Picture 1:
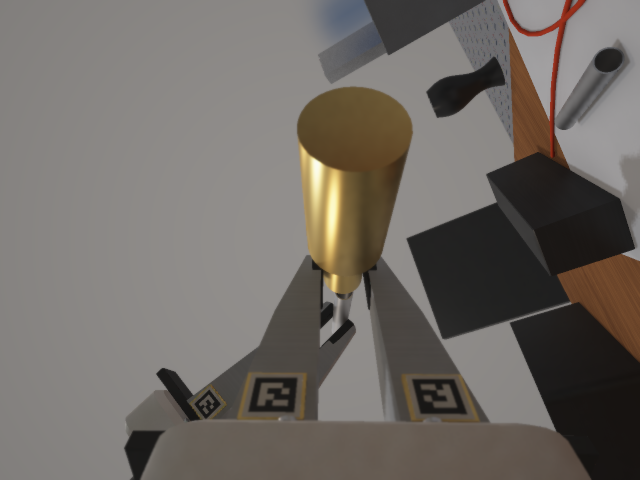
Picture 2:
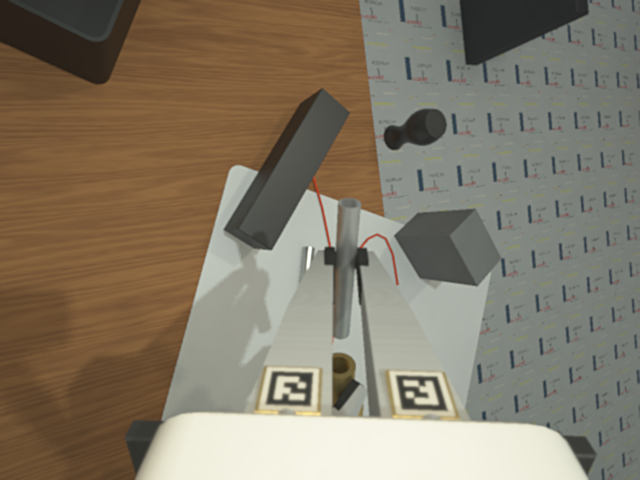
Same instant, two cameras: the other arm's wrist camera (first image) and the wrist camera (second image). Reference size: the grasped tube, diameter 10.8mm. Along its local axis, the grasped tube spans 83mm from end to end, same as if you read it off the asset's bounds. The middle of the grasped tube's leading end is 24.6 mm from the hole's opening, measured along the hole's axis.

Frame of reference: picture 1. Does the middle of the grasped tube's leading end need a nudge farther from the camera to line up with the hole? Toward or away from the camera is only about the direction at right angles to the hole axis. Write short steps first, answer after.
Picture 1: leading end at [344, 291], hole at [342, 276]
Picture 2: leading end at [340, 332], hole at [339, 365]
Let g be the gap along the axis, d the offset away from picture 1's camera, and s the offset to the right in picture 1
s ≈ 1.5 mm
In picture 1 it looks 8.7 mm out along the axis: 0.41 g - 0.91 d + 0.01 s = 8.7
In picture 2 it looks 17.8 mm out along the axis: 0.66 g + 0.6 d + 0.46 s = 17.8
Solving: g = 24.5 mm, d = 1.5 mm
Answer: no
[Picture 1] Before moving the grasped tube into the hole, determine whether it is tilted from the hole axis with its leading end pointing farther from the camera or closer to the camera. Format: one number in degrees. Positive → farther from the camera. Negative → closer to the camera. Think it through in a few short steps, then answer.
Leading end at [344, 291]
50 mm back along its center line: [340, 317]
If it were straight, that would be at [341, 318]
The difference has a component of 0.8 px farther from the camera
At about 1.4 px/mm, that's 0.8 / 1.4 = 0.6 mm
Its tail end leans asin(0.6 / 50) = 1° that way, so its leading end points closer to the camera
Answer: -1
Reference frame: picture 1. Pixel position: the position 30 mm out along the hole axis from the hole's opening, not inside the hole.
[341, 296]
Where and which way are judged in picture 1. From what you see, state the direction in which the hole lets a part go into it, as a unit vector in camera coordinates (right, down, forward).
[-0.02, -0.49, -0.87]
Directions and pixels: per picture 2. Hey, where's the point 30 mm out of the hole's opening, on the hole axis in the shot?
[340, 328]
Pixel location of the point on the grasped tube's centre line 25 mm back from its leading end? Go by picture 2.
[342, 298]
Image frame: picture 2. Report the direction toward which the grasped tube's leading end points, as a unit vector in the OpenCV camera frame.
[-0.03, 0.85, 0.52]
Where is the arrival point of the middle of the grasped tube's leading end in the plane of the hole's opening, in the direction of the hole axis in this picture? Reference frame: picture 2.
[338, 362]
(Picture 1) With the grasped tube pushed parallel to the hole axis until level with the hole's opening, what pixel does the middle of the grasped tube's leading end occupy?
[345, 273]
